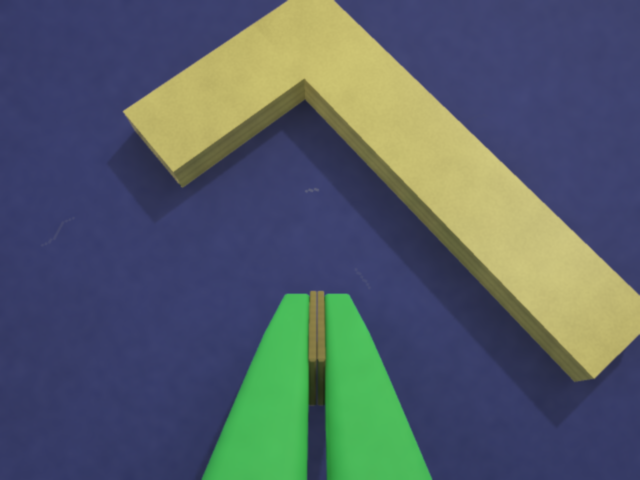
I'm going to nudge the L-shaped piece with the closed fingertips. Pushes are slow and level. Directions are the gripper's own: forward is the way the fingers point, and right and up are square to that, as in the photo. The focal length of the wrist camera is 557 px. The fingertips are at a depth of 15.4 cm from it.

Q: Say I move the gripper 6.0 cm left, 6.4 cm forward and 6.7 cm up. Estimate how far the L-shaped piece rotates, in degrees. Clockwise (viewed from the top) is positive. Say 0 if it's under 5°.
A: 34
